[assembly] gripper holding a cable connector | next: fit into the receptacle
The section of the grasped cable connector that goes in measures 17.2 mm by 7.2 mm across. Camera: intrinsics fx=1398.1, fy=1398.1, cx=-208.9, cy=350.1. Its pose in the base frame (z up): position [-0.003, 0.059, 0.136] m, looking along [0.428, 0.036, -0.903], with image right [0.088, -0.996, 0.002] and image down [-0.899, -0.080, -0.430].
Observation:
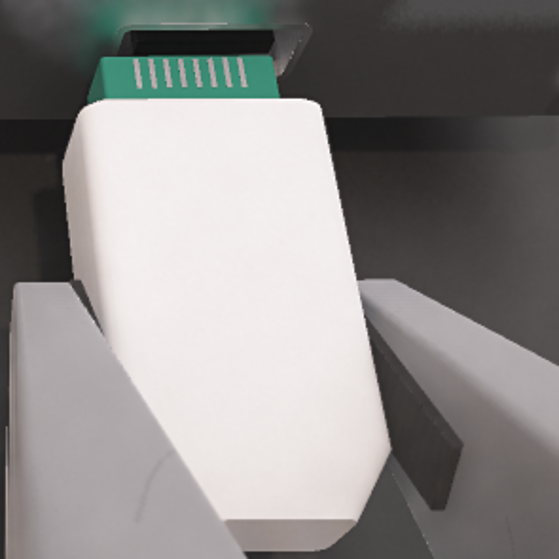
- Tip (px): (177, 76)
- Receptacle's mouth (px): (204, 54)
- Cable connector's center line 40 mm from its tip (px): (234, 443)
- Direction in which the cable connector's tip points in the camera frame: [-0.01, -0.90, 0.43]
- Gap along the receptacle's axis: 1.1 mm
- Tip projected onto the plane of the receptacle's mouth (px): (176, 67)
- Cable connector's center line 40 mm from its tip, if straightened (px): (235, 443)
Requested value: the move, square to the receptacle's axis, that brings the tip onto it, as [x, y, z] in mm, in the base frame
[0.2, -2.3, 2.2]
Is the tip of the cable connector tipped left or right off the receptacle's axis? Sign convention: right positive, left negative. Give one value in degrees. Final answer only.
0
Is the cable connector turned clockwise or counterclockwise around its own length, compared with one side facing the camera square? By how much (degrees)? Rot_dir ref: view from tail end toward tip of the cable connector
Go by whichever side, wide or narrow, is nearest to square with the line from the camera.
Clockwise, 19°
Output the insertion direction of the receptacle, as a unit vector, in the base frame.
[1.00, 0.10, 0.00]
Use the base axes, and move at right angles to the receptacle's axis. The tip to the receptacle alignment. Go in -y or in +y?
-y
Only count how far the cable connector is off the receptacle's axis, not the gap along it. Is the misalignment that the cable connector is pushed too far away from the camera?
Yes
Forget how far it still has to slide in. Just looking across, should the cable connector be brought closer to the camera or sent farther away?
closer
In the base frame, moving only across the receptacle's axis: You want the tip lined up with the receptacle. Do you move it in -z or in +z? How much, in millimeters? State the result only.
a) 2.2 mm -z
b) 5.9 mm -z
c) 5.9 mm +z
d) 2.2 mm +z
d
